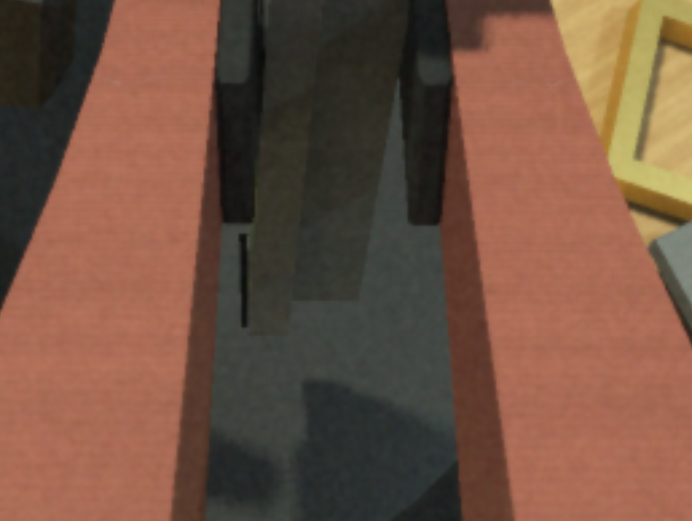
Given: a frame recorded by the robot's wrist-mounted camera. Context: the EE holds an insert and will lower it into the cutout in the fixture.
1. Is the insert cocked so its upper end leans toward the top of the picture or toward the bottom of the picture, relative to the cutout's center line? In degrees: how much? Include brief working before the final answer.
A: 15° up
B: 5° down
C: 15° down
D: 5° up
Bottom at (302,288)
30 mm back along its center line: (323,104)
If it were straight, that would be at (372,198)
The difference has a component of 96.1 px toward the top of the picture
At about 12.03 px/mm, that's 96.1 / 12.03 = 8.0 mm
Its upper end leans asin(8.0 / 30) = 15° that way, so its bottom points toward the bottom of the picture
=> A

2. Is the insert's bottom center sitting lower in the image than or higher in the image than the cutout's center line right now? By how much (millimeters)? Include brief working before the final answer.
Bottom at (302,288), cutout at (287,280)
Gap along the axis ≈ 25.0 mm
Pushed straight in, it lands at (261,341)
Its miss has a component of 62.2 px toward the bottom of the picture
Scale that way ≈ 8.86 px/mm
Offset = 62.2 / 8.86 = 7.0 mm
=> Lower, 7.0 mm

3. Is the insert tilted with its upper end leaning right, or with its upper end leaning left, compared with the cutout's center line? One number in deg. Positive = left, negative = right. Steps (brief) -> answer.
Bottom at (302,288)
30 mm back along its center line: (323,104)
If it were straight, that would be at (372,198)
The difference has a component of 43.4 px left
At about 12.41 px/mm, that's 43.4 / 12.41 = 3.5 mm
Its upper end leans asin(3.5 / 30) = 7° that way, so its bottom points right
=> 7
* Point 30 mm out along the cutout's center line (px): (341,204)
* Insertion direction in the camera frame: [-0.17, 0.38, 0.91]
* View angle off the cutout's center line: 17°
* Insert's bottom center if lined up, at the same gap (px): (331,219)
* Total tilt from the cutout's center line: 17°
